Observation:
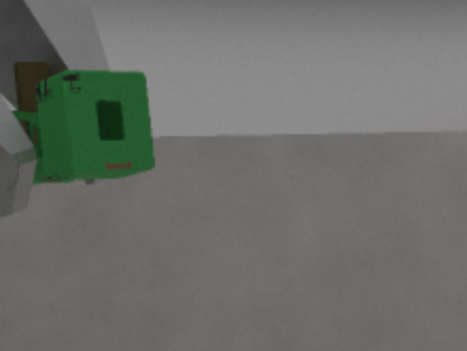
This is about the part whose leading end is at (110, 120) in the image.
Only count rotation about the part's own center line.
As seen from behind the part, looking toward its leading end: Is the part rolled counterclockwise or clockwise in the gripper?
counterclockwise

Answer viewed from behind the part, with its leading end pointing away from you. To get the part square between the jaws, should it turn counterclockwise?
no
